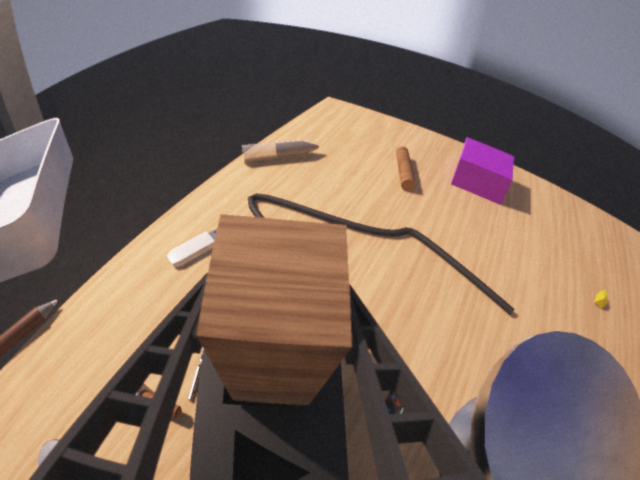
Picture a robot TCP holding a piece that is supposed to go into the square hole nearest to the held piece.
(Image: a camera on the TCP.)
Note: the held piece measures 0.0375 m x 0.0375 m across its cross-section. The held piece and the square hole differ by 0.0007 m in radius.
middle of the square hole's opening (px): (261, 371)
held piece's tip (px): (272, 367)
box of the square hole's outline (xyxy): [222, 337, 299, 406]
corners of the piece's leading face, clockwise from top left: (239, 331), (309, 336), (308, 405), (232, 400)
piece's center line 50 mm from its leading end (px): (274, 335)
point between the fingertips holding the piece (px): (277, 286)
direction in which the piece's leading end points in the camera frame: [-0.14, 0.58, 0.80]
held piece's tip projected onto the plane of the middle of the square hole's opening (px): (273, 371)
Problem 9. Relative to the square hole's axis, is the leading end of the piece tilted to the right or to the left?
left
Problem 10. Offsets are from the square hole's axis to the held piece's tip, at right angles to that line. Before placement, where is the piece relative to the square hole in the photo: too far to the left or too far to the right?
It's too far to the right.
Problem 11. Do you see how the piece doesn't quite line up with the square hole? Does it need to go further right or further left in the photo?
It needs to go further left.
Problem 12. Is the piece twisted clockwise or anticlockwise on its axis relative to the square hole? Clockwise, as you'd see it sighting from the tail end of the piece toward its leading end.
clockwise
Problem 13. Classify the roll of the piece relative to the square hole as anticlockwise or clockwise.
clockwise
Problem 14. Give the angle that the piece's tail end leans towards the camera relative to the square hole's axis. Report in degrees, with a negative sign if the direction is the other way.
+8
